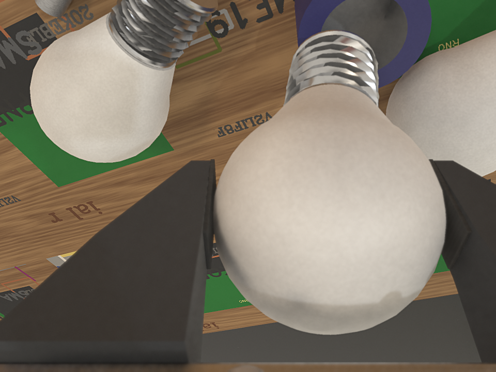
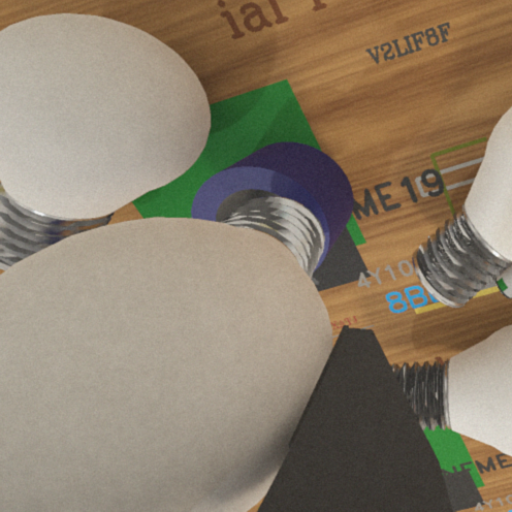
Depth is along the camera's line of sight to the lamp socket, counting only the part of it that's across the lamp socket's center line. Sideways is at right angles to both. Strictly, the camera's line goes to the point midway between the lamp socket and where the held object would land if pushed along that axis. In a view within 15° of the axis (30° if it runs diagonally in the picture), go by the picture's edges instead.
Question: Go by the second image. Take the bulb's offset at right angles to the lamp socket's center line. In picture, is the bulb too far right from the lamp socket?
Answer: Yes

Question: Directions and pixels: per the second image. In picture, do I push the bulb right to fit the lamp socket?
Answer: No

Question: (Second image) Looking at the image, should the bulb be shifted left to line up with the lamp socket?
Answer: Yes

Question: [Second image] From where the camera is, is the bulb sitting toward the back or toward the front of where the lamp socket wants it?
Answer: front

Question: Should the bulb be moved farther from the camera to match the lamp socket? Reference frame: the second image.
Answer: Yes

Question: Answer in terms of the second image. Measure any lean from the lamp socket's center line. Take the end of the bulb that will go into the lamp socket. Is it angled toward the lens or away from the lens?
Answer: Away from the lens

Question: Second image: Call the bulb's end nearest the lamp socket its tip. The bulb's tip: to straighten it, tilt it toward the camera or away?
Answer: Toward, by 9°.
